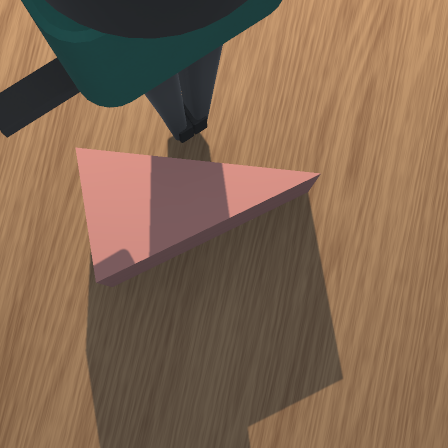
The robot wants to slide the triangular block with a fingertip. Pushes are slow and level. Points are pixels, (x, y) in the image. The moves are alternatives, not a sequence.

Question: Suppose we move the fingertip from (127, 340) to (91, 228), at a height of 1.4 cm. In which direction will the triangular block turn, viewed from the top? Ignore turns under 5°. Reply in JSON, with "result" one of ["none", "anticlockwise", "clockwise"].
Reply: {"result": "clockwise"}

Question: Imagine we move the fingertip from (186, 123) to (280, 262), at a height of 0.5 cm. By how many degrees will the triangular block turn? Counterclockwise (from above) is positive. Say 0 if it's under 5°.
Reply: -38

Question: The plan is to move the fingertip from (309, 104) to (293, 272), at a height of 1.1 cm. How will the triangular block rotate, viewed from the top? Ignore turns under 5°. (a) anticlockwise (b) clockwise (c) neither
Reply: b

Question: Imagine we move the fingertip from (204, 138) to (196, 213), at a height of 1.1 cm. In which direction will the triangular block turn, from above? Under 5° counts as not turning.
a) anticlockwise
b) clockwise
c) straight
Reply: b

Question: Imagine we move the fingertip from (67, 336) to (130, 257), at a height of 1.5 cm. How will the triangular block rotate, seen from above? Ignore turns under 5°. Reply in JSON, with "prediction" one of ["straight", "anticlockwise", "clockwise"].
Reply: {"prediction": "straight"}

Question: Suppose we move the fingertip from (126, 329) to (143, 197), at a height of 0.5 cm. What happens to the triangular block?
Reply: It slides, and turns clockwise by about 40° (seen from above).

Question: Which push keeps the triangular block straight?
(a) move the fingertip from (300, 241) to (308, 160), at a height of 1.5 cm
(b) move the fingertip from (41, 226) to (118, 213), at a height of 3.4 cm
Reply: (b)

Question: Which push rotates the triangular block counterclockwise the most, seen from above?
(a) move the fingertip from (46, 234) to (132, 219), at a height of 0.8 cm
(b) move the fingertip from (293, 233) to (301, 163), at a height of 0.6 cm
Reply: (b)
